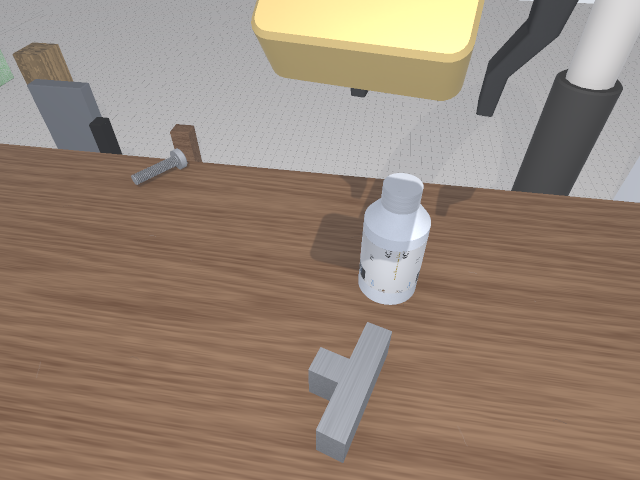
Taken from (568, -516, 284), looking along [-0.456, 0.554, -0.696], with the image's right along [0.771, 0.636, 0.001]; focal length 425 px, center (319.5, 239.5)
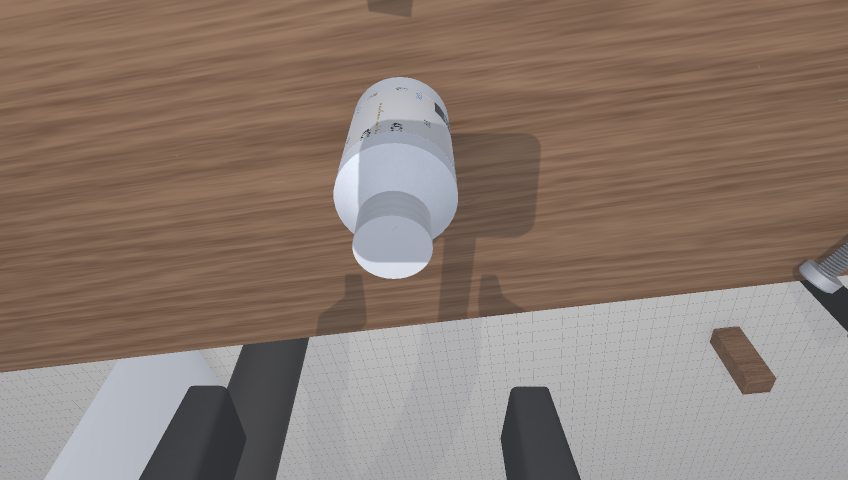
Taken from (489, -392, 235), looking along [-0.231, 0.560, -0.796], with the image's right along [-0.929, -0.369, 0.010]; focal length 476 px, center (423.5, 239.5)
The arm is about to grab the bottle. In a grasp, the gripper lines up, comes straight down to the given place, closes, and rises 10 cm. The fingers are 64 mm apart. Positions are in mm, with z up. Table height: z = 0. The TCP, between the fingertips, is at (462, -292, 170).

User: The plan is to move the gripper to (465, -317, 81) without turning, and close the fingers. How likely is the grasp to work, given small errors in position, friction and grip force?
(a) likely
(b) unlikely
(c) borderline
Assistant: b

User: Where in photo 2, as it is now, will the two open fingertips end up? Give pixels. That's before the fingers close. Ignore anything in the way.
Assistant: (315, 153) and (494, 155)

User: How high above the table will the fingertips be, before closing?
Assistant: 81 mm

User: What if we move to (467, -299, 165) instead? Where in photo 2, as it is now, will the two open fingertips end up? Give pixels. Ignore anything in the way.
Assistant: (224, 378) and (496, 379)

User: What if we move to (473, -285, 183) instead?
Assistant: (161, 479) and (454, 479)
